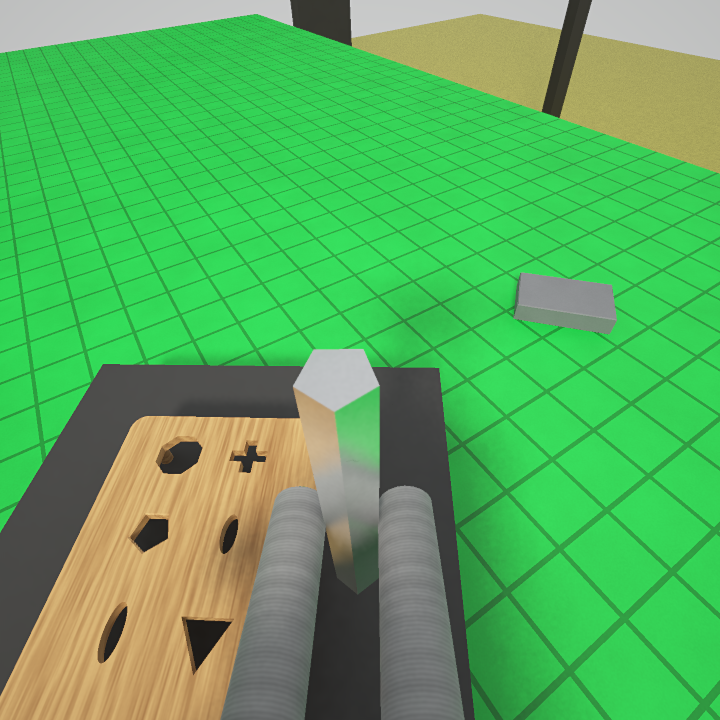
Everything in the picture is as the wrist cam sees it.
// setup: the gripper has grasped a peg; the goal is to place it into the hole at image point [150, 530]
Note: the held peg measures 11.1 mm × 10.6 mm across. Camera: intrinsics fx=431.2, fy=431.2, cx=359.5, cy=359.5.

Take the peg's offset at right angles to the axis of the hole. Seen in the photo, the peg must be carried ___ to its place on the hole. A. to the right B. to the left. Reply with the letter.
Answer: B
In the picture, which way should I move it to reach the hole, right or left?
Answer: left
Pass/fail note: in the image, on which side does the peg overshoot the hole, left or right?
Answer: Right
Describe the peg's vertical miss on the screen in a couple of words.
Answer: Too far down
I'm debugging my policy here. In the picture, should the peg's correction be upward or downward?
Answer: Upward
